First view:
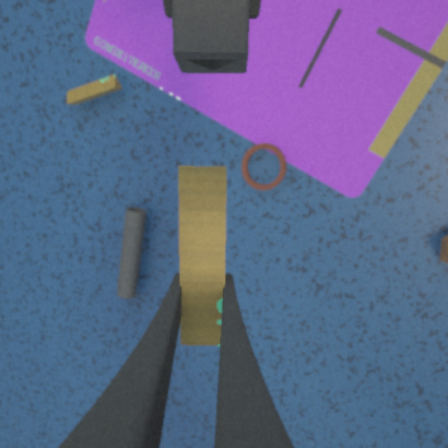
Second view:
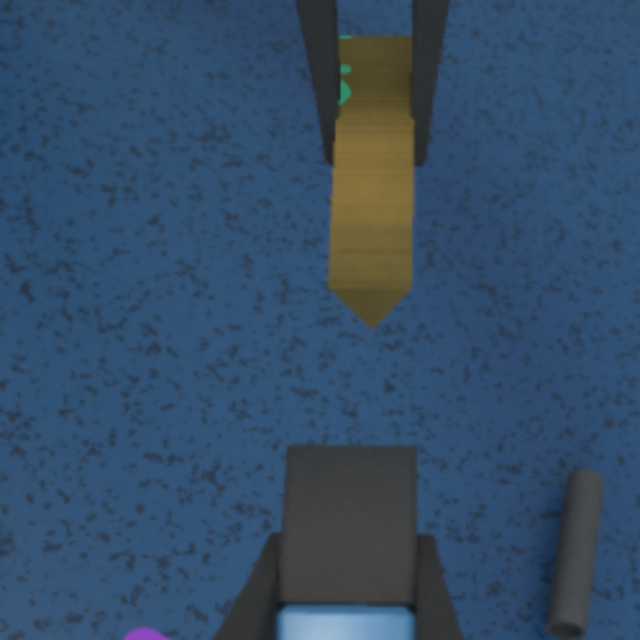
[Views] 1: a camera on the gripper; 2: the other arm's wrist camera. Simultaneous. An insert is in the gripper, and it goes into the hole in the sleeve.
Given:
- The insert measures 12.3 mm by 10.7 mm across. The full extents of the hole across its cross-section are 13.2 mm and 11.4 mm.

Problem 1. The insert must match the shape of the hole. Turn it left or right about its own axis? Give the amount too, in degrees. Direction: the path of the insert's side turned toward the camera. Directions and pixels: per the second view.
0.0 degrees

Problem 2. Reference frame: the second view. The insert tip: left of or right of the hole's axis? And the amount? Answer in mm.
right, 1.5 mm

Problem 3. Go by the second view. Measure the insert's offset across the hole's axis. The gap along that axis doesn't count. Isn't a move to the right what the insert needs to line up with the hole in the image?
No

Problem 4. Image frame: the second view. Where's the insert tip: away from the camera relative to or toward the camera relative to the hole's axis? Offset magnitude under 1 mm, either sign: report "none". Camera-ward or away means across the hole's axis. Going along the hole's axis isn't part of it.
toward

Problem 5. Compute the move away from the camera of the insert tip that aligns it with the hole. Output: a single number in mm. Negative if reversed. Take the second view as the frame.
5.8
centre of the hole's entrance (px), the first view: [212, 63]
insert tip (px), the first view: [203, 166]
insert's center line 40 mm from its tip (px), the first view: [203, 313]
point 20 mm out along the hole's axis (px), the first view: [211, 144]
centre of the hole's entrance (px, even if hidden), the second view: [355, 476]
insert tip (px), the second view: [370, 302]
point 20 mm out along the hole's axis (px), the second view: [359, 358]
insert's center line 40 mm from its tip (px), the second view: [376, 94]
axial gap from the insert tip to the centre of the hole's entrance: 25.9 mm
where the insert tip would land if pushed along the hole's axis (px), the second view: [365, 459]
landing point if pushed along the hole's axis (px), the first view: [203, 57]
